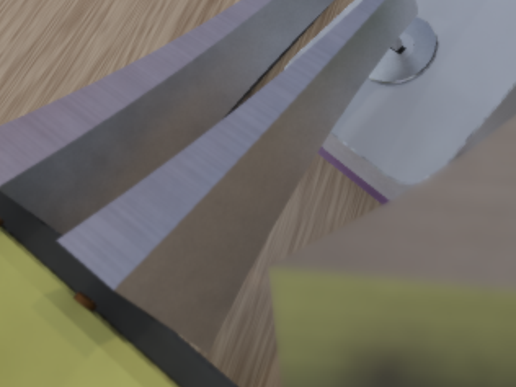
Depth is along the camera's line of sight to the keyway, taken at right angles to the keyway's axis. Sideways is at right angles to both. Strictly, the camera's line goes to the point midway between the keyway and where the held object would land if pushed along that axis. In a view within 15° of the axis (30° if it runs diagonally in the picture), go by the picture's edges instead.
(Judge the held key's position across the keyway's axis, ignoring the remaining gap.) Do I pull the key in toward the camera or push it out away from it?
Push it out away from the camera, 2.0 mm.
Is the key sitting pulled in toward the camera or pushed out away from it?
Pulled in toward the camera, 2.0 mm.
